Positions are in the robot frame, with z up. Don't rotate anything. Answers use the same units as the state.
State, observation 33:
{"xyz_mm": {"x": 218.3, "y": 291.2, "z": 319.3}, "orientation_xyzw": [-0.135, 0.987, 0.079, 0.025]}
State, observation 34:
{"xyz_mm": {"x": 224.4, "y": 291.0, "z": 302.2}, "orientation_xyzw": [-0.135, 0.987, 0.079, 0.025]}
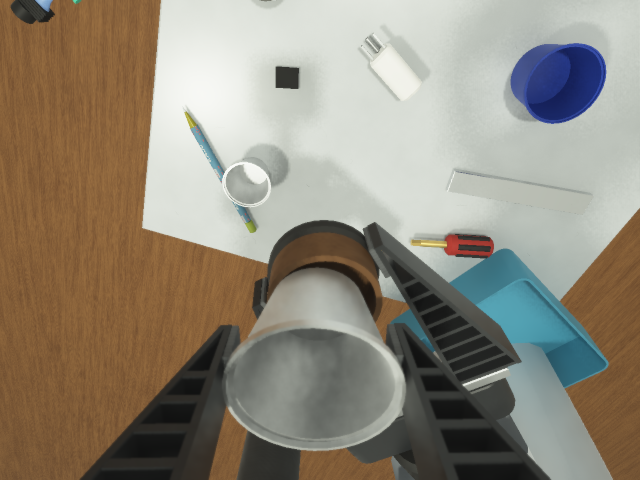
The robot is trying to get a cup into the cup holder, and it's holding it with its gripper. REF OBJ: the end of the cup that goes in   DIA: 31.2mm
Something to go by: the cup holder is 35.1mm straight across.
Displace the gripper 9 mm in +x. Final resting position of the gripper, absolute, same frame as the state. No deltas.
{"x": 233.4, "y": 291.0, "z": 302.2}
